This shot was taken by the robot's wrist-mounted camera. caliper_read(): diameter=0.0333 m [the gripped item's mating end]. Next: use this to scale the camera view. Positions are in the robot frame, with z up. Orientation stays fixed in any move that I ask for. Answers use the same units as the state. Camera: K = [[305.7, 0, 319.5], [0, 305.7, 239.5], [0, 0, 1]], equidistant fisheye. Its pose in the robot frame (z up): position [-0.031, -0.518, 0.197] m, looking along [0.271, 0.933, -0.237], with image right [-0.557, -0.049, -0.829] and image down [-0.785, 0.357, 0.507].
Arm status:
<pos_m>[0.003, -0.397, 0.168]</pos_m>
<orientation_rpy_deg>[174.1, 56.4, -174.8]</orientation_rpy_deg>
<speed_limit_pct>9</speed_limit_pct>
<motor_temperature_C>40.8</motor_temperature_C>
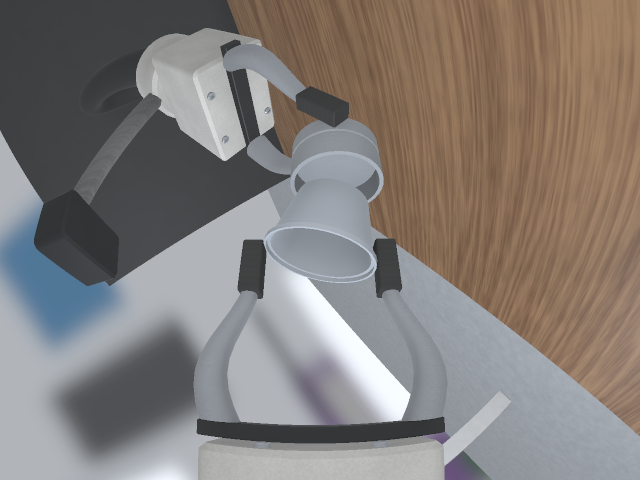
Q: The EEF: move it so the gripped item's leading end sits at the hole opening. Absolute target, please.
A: [0.007, -0.404, 0.164]

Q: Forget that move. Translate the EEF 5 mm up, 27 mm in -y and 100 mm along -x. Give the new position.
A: [-0.097, -0.424, 0.173]
